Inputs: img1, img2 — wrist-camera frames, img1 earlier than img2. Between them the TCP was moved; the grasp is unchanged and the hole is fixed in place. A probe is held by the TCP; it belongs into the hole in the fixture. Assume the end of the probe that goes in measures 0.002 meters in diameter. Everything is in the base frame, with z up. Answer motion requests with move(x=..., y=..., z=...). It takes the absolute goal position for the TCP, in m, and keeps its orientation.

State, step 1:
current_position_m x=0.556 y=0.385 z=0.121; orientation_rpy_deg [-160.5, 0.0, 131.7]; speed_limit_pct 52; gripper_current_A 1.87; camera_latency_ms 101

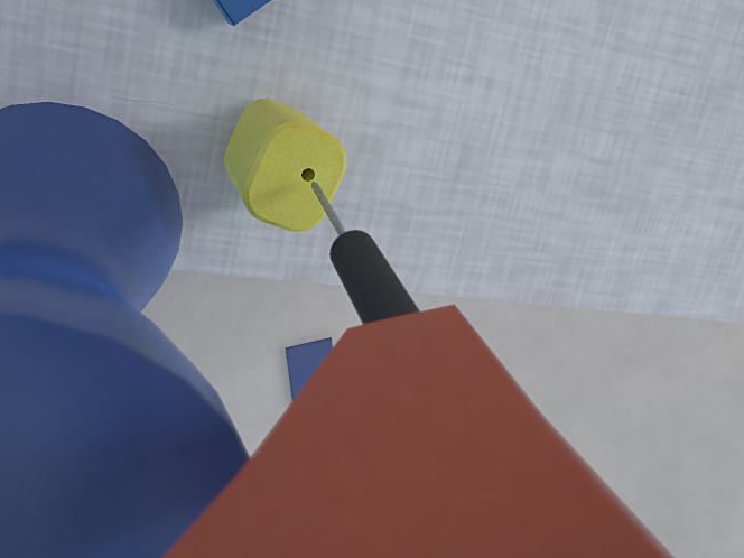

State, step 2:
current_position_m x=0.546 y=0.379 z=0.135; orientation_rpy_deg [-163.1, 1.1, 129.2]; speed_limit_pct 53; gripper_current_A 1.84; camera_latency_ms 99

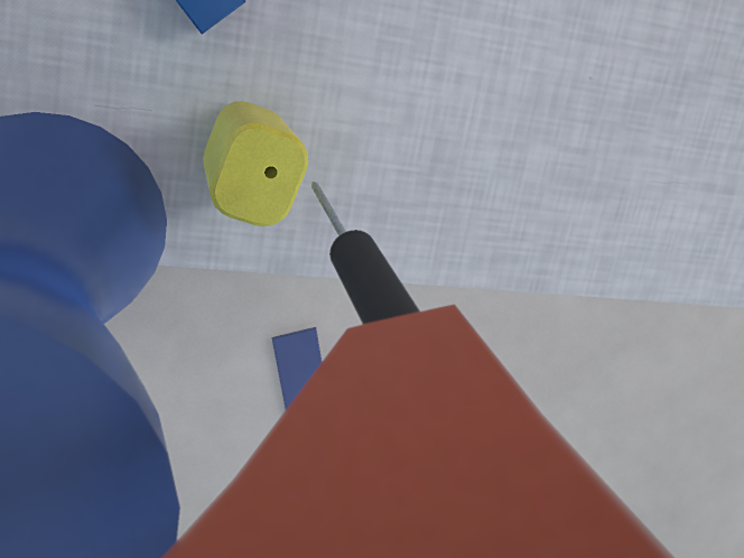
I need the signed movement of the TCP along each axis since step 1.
x=-0.010 y=-0.006 z=0.014
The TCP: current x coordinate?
0.546 m
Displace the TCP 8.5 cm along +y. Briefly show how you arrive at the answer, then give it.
Now at x=0.546 y=0.379 z=0.135
Move by x=0.000 y=0.085 z=0.000
x: 0.546 + 0.000 = 0.546
y: 0.379 + 0.085 = 0.464
z: 0.135 + 0.000 = 0.135
Final answer: move(x=0.546, y=0.464, z=0.135)
